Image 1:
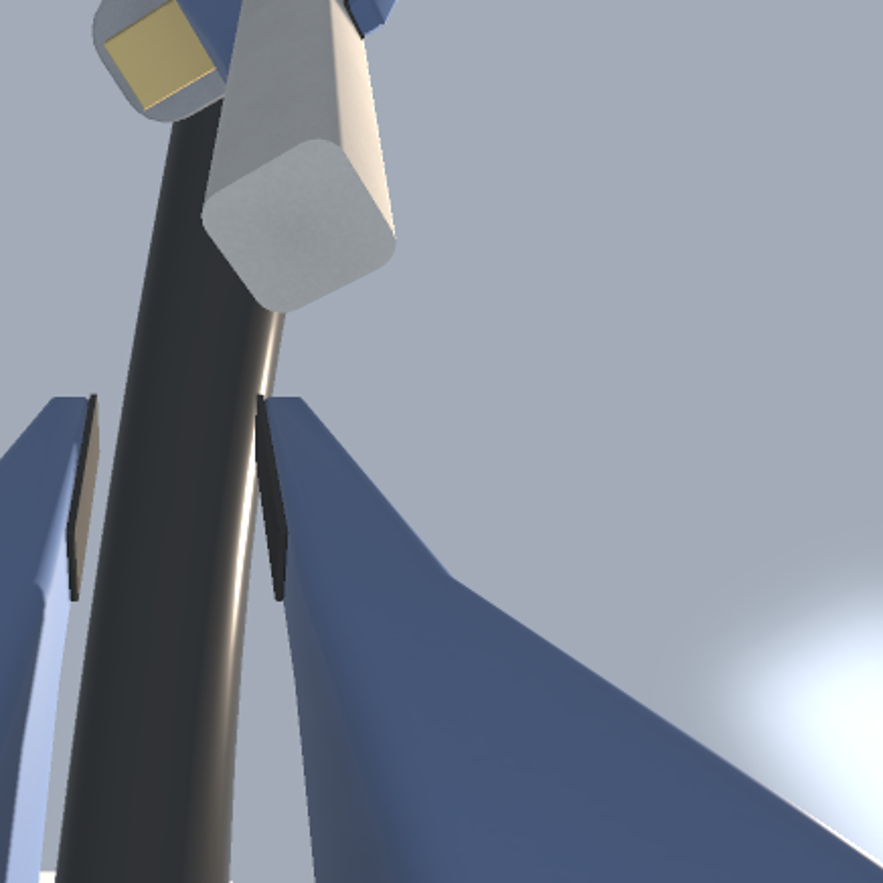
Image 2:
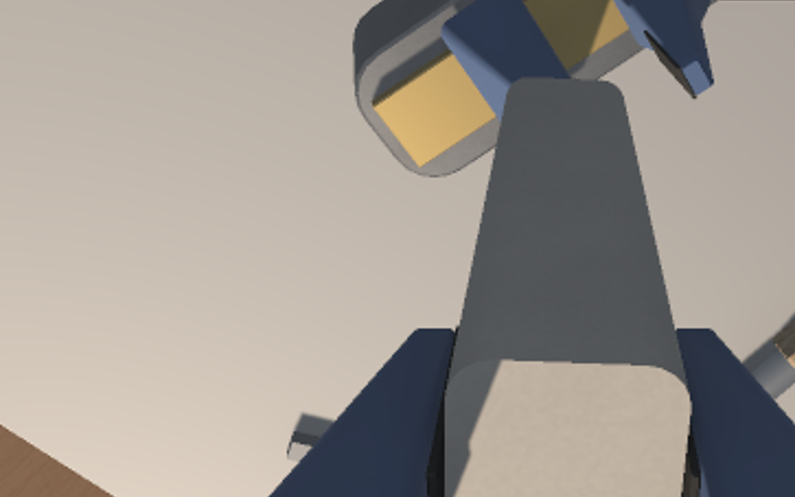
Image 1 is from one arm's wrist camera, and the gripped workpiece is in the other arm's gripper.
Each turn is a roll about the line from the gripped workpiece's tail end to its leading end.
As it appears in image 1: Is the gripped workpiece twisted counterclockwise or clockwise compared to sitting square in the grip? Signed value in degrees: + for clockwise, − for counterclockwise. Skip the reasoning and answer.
-2.5

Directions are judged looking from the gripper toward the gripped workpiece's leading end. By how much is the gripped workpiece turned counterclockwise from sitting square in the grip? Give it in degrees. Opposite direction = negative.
-2.5

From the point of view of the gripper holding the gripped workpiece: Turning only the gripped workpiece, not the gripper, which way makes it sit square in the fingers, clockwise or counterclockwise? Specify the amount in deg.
counterclockwise, 2.5°
